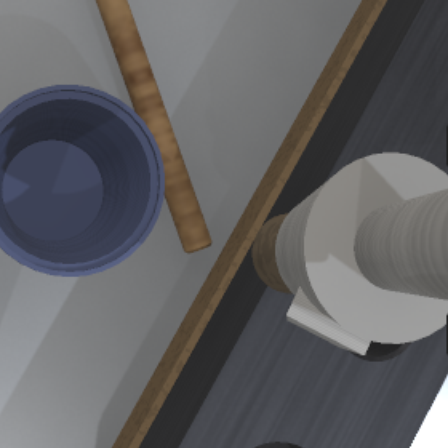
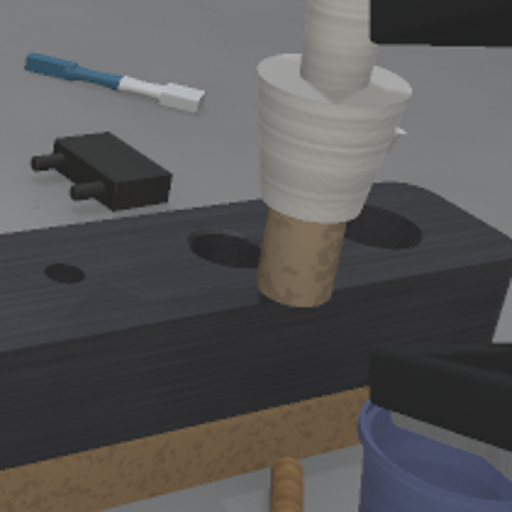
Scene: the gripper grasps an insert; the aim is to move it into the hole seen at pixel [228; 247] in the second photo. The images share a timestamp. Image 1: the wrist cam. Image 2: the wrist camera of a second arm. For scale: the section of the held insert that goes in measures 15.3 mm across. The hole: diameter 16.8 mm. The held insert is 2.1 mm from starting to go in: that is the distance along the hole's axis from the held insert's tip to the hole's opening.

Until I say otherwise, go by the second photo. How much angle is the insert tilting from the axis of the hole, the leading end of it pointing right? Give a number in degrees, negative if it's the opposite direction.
+2.0

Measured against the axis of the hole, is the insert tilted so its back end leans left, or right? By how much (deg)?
2.0 degrees left

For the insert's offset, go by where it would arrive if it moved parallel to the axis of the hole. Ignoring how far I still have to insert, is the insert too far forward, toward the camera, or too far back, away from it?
It's too far forward.
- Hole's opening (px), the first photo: [376, 315]
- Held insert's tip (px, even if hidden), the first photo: [288, 253]
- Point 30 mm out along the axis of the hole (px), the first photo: [447, 324]
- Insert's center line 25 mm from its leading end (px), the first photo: [340, 250]
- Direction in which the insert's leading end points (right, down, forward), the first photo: [-0.25, 0.03, 0.97]
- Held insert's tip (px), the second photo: [293, 289]
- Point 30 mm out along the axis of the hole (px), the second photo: [255, 119]
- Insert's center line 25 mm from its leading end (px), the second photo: [314, 177]
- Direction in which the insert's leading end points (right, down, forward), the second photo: [-0.09, 0.91, 0.41]
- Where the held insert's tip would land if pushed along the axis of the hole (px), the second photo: [291, 298]
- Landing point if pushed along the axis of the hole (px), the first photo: [285, 253]
